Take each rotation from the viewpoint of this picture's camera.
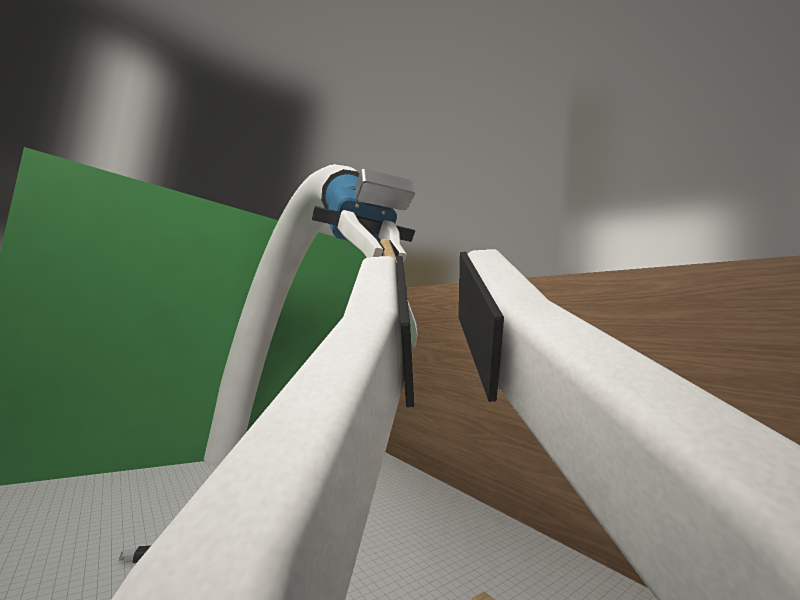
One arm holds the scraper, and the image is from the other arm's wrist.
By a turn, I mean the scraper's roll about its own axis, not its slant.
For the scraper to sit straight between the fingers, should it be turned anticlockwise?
no
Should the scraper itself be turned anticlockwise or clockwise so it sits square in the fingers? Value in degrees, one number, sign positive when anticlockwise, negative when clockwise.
-15.3
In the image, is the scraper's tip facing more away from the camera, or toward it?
toward
